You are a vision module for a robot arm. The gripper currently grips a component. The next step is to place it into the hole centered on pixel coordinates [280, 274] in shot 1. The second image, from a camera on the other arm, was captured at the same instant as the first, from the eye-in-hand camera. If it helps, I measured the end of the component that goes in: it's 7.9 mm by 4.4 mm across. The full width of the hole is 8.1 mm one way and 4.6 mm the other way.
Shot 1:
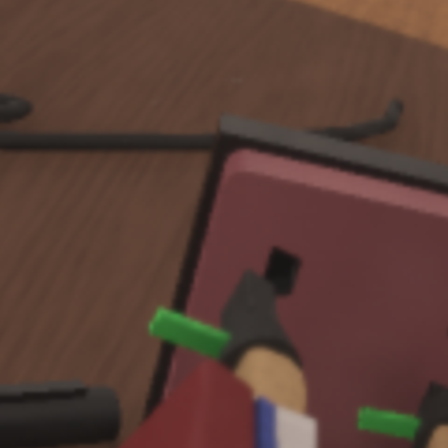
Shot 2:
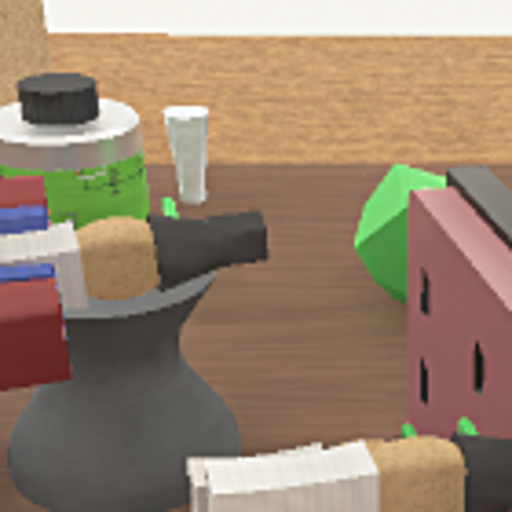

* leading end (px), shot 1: (248, 297)
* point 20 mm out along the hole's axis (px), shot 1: (283, 351)
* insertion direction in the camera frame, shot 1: [-0.02, -0.52, 0.86]
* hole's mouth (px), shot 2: (425, 294)
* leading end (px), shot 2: (264, 237)
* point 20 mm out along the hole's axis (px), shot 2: (301, 306)
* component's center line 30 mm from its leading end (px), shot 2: (67, 266)
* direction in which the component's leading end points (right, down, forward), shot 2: [0.94, -0.20, 0.27]
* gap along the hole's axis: 24.2 mm
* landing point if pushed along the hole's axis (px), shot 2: (414, 225)
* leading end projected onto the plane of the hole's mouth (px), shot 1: (248, 207)

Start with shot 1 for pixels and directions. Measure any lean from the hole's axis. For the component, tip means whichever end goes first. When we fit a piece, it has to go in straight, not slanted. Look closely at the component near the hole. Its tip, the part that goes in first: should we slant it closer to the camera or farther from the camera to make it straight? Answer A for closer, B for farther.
B

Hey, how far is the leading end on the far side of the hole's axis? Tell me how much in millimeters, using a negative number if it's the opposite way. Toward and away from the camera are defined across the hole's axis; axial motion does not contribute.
-10.5

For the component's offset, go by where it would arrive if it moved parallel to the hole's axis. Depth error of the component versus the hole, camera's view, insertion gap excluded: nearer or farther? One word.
nearer

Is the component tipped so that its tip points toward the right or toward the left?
Its tip points toward the left.

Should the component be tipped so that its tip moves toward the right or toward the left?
Its tip should move toward the right.

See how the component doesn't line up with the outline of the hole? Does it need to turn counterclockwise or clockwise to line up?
counterclockwise

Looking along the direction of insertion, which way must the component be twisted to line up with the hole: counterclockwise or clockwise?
counterclockwise
